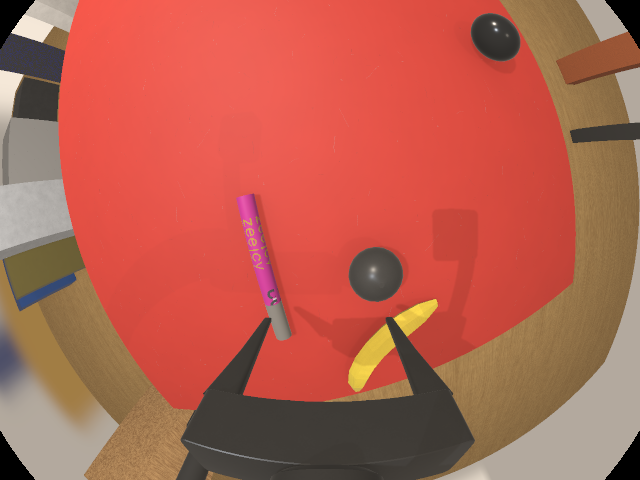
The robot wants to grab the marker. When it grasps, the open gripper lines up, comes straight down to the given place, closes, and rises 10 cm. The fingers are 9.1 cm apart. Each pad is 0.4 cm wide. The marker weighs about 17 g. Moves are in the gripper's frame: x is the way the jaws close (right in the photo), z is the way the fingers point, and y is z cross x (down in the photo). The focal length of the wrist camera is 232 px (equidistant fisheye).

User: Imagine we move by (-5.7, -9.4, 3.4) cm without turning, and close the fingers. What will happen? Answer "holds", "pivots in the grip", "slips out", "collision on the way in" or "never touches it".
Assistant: holds

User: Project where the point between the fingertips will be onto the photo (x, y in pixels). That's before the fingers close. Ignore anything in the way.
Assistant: (259, 198)

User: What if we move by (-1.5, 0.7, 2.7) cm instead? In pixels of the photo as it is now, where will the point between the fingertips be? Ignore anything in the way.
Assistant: (312, 311)

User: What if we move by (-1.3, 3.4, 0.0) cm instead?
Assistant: (312, 353)

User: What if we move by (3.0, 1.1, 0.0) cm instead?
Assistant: (365, 331)
